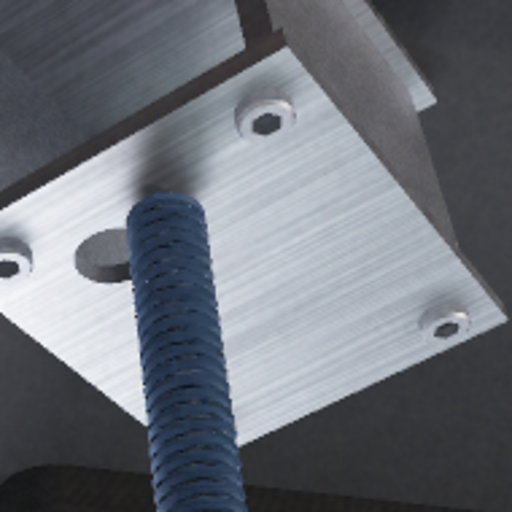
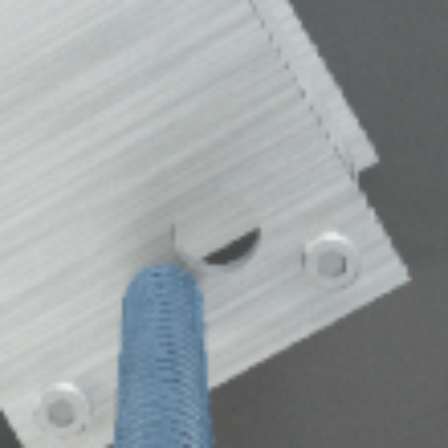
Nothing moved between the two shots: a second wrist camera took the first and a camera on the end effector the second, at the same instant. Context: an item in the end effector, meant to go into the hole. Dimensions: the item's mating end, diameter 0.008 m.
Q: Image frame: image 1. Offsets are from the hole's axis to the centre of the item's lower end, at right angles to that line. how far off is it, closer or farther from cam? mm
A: closer, 6.0 mm

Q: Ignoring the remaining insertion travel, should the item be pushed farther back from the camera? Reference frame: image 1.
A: Yes.

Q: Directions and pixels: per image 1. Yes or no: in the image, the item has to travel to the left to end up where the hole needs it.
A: Yes

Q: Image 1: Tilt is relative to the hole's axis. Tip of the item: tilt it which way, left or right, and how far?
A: 3° to the left
